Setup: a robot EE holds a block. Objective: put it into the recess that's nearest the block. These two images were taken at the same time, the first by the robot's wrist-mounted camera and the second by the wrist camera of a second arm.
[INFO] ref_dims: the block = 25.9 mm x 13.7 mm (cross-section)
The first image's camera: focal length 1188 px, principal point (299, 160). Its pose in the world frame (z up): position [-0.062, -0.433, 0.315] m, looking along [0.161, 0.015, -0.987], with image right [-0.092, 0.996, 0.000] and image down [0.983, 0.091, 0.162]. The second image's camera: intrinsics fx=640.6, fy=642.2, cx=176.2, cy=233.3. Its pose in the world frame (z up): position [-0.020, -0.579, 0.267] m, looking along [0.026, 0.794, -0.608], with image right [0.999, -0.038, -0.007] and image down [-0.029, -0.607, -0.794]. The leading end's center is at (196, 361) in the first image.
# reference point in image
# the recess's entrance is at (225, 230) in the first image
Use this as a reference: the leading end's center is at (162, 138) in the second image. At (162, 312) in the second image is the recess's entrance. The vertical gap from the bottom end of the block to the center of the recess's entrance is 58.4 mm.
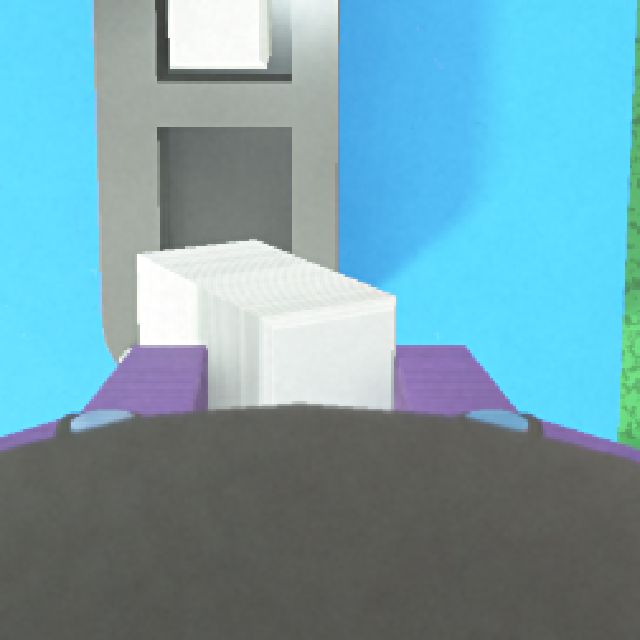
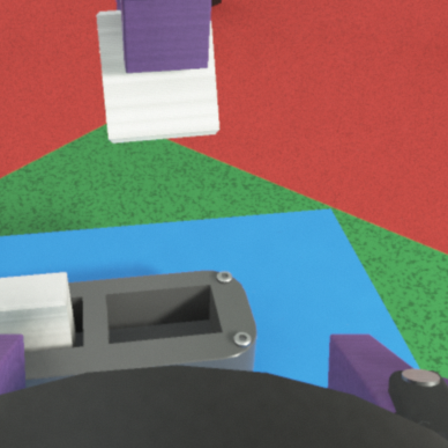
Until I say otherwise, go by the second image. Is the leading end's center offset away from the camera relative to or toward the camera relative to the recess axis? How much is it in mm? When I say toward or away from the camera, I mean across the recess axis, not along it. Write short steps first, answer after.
The second image: leading end at (162, 138), recess at (162, 312)
The first image: leading end at (196, 361), recess at (225, 230)
Let g be the gap along the axis, d the offset away from the second image's camera, and s the offset to the right in the second image
s ≈ 1.3 mm
In the second image it looks 42.0 mm out along the axis: 0.71 g + 0.7 d = 42.0
In the first image it looks 0.7 mm across the axis (right is positive): 0.98 d + 0.18 s = 0.7
Solving: g = 58.7 mm, d = 0.5 mm
Final answer: Away, 0.5 mm
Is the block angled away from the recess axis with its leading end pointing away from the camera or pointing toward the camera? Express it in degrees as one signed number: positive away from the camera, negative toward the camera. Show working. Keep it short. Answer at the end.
If it were straight, the block would be seen about 61° from end-on
It's seen about 90° from end-on
Its back end leans 90 - 61 = 29° away from the camera, so its leading end points toward the camera
Final answer: -29
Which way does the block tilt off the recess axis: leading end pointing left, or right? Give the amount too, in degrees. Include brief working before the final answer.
Leading end at (162, 138)
10 mm back along its center line: (158, 96)
If it were straight, that would be at (161, 100)
The difference has a component of 2.6 px left
At about 4.2 px/mm, that's 2.6 / 4.2 = 0.6 mm
Its back end leans asin(0.6 / 10) = 3° that way, so its leading end points right
Final answer: Right, 3 degrees
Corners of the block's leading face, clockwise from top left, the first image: (142, 259), (243, 247), (246, 456), (147, 477)
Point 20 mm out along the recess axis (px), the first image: (217, 262)
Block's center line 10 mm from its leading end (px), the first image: (236, 388)
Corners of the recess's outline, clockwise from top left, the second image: (105, 294), (210, 284), (222, 332), (108, 344)
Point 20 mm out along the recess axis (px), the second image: (160, 261)
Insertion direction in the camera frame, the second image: [0.01, 0.79, 0.61]
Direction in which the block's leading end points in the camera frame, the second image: [0.09, 0.99, 0.15]
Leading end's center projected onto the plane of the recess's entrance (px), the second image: (166, 311)
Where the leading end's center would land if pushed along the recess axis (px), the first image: (228, 239)
